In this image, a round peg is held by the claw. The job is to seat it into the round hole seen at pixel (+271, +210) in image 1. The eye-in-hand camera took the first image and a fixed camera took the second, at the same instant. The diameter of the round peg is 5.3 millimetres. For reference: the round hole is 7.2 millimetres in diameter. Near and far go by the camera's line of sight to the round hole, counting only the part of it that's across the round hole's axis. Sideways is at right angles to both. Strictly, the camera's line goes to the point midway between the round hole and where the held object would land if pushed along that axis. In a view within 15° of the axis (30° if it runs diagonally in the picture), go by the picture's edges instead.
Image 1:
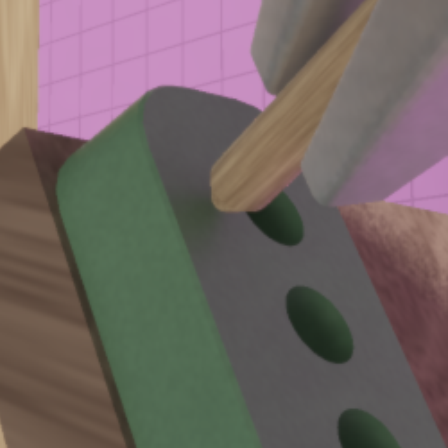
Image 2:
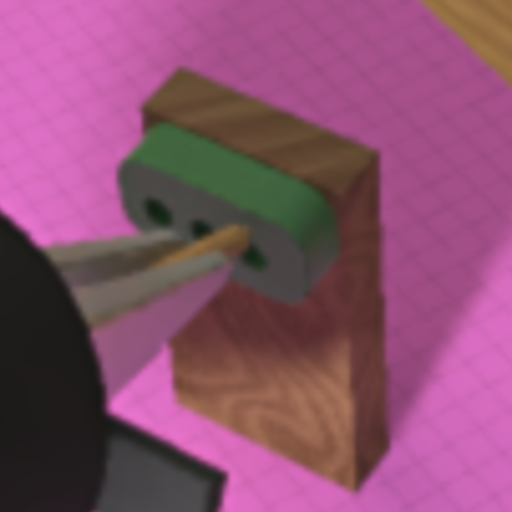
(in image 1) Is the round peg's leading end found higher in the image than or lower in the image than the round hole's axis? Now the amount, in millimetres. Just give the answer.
higher, 2.9 mm
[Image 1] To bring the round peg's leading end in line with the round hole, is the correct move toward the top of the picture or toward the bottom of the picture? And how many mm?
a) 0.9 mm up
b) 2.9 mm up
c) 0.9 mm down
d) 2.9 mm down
d
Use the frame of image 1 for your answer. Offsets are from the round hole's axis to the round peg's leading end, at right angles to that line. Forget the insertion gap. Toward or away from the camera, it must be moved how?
Away from the camera
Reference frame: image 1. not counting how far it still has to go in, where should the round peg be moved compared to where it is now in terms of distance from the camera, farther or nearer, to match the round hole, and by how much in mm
farther, 5.8 mm
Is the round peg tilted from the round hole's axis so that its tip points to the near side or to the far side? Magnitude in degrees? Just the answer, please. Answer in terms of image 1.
far side, 20.8°
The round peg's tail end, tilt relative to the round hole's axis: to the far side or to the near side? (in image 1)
near side
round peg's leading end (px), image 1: (224, 200)
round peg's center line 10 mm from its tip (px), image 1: (282, 141)
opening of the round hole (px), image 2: (251, 256)
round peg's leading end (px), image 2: (246, 233)
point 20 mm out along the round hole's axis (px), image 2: (192, 325)
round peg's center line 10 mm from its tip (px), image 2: (213, 250)
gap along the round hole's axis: 0.5 mm
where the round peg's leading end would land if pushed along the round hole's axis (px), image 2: (248, 231)
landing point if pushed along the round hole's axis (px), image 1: (219, 204)
